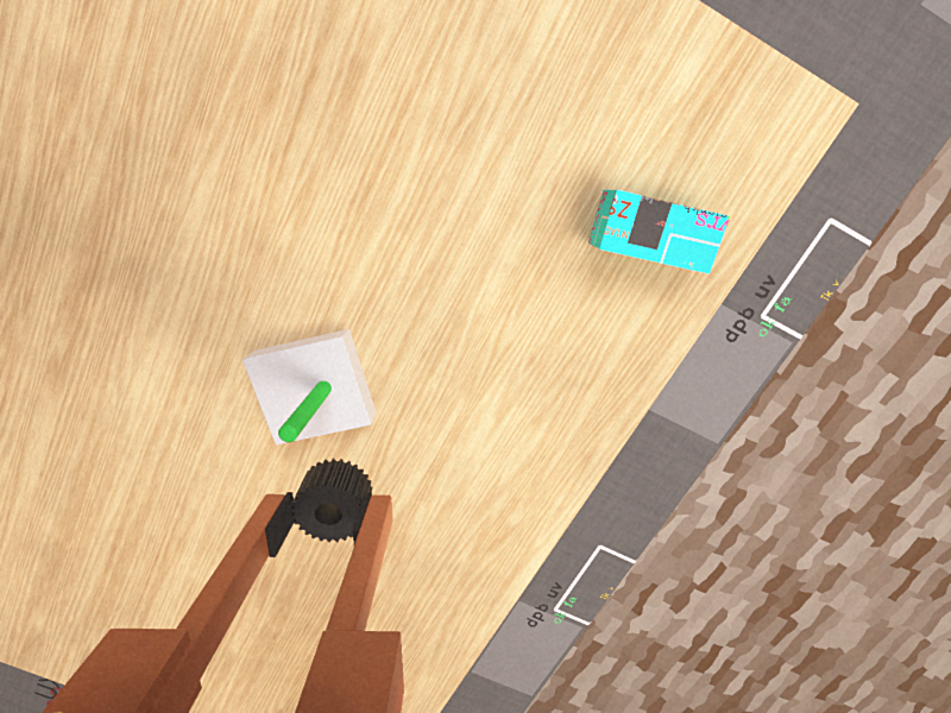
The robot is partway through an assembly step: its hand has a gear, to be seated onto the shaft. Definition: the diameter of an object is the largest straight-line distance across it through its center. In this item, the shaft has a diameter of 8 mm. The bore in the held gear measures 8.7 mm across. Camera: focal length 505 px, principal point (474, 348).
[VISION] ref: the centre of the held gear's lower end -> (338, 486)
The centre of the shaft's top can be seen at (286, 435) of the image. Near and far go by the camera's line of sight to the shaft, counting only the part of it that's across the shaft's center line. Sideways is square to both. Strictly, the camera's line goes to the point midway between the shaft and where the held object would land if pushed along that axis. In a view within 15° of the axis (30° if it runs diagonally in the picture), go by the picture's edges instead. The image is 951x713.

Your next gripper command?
Swing the gear's back end 4° to the left and 4° nearer to the camera, pivoting on its leading end. Shift the gear 26 mm to the left and 18 mm further from the camera. Then guide it straight on.
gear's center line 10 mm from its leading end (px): (330, 507)
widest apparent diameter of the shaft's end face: 14 px
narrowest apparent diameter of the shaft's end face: 12 px
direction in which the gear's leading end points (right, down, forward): [-0.01, -0.40, 0.92]
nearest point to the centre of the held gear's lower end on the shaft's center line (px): (244, 488)
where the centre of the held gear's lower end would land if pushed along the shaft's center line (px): (363, 433)
